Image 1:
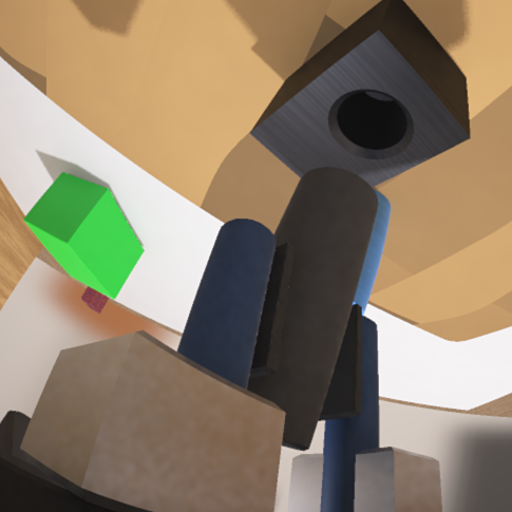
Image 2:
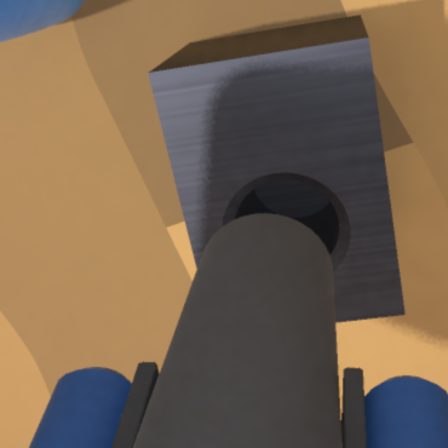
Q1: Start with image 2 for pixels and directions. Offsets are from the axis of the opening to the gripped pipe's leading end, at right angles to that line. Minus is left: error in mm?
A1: -2.0 mm
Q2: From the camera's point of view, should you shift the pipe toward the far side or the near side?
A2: The far side
